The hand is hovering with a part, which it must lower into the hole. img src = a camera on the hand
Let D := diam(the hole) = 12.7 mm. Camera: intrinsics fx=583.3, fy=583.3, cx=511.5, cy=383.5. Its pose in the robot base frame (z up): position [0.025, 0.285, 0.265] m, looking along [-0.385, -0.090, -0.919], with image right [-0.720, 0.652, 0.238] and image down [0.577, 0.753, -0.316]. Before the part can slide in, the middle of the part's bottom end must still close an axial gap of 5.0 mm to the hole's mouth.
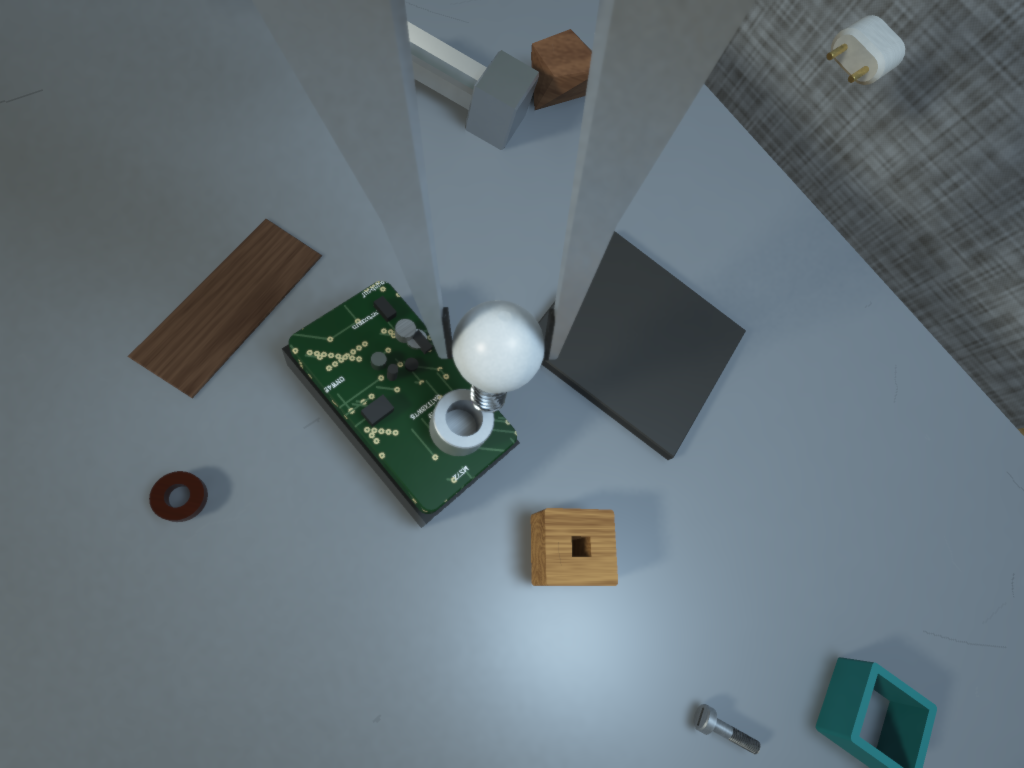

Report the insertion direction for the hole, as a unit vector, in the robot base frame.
[0.00, 0.00, -1.00]
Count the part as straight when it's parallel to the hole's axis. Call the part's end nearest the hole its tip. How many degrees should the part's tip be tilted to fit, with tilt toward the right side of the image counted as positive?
-4°
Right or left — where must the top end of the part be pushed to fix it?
It must be pushed to the right.
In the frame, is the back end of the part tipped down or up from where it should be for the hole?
up
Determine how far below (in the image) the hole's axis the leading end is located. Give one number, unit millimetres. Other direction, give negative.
-6
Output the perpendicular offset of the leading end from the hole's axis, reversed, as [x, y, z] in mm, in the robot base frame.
[8.8, -0.2, 0.0]
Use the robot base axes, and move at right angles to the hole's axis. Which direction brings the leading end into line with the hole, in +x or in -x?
+x
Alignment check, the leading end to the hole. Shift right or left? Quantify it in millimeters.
left, 7 mm
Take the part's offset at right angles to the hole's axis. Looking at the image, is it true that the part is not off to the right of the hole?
No
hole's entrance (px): [464, 417]
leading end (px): [487, 398]
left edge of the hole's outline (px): [445, 416]
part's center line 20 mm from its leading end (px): [494, 362]
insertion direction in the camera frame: [-0.24, 0.32, 0.92]
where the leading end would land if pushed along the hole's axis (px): [484, 402]
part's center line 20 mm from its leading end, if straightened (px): [500, 379]
